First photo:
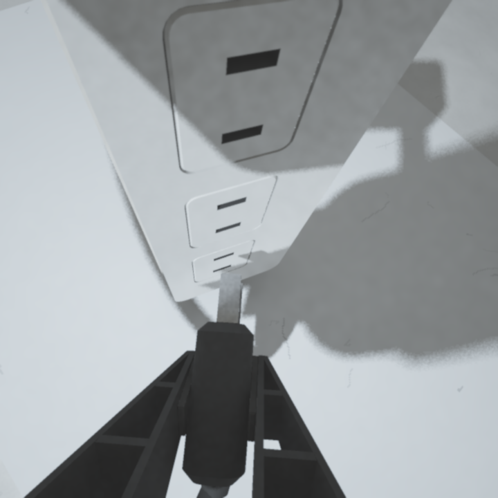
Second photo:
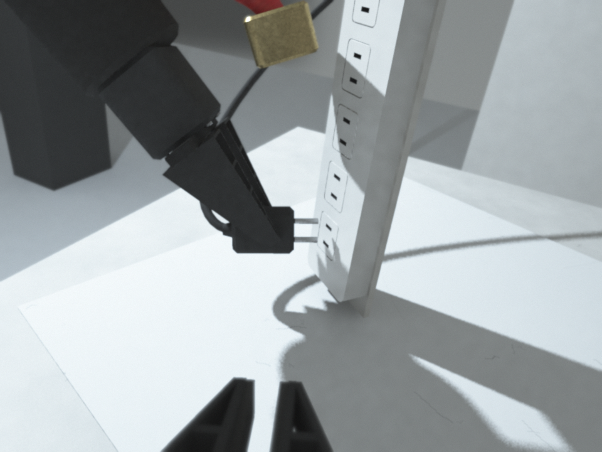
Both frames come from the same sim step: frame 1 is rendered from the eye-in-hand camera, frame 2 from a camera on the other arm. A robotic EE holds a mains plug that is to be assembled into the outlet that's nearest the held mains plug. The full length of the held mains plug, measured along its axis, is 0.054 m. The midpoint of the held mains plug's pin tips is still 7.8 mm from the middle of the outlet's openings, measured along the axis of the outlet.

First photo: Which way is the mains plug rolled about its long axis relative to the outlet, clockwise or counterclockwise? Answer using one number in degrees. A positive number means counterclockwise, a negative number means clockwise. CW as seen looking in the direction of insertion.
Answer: 9

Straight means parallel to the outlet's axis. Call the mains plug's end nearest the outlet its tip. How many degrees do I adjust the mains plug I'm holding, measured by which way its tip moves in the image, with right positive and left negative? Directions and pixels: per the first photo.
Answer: -26°

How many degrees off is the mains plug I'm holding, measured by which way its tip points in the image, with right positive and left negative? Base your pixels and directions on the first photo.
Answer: 26°

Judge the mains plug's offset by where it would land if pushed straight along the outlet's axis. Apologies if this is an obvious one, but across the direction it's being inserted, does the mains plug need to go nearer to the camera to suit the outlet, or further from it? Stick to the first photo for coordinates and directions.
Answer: further

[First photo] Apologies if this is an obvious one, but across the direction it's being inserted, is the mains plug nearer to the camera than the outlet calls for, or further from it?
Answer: nearer

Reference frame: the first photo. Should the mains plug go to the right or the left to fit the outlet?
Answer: It should go to the left.
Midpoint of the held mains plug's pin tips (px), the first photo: (232, 278)
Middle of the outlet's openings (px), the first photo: (222, 262)
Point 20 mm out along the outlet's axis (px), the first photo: (244, 316)
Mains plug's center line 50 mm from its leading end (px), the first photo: (218, 451)
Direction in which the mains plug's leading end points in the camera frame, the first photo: [0.07, -0.96, 0.29]
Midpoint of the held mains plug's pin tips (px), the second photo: (318, 230)
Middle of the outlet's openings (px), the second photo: (327, 235)
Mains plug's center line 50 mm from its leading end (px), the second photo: (238, 229)
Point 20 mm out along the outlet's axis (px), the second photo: (299, 240)
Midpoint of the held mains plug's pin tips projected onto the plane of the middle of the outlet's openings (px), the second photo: (328, 228)
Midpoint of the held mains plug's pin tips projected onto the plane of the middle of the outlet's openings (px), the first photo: (224, 257)

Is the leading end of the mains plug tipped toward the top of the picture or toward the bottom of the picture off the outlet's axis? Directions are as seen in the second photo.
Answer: Down

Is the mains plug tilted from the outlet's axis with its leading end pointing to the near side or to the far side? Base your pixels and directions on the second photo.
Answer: Near side

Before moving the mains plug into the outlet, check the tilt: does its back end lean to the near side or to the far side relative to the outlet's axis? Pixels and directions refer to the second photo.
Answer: Far side

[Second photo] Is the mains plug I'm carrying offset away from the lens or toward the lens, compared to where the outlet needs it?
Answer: It's offset toward the lens.

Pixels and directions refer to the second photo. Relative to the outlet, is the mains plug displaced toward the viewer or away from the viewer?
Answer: Toward the viewer
